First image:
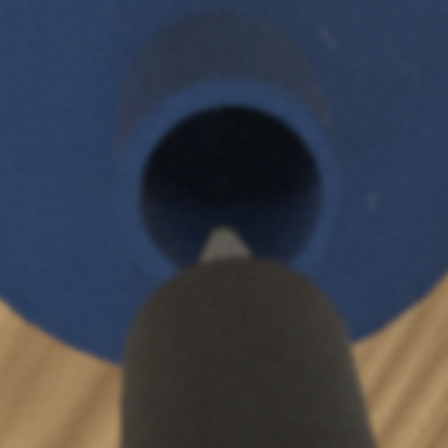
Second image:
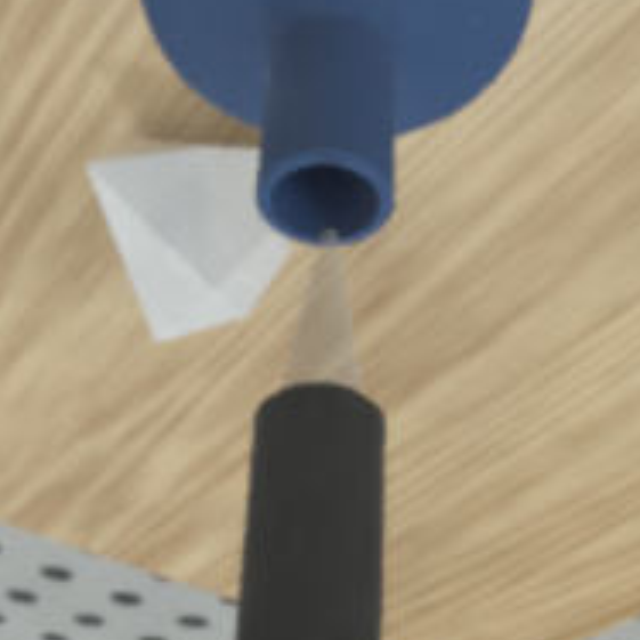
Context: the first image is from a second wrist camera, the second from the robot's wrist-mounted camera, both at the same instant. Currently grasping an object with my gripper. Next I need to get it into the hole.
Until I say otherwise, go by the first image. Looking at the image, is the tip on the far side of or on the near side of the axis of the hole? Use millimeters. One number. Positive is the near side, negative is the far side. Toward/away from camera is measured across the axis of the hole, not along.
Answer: -1.2
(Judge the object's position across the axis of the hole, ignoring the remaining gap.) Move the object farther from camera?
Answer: No
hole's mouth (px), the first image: (231, 194)
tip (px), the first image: (223, 242)
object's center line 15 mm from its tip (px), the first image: (233, 333)
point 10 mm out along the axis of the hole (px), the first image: (237, 246)
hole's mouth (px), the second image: (324, 203)
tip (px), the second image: (329, 234)
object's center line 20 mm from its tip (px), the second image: (319, 422)
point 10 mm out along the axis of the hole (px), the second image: (320, 286)
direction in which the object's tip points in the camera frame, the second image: [0.05, -0.79, 0.61]
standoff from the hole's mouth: 4.9 mm
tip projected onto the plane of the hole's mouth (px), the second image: (331, 194)
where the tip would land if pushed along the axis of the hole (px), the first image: (220, 216)
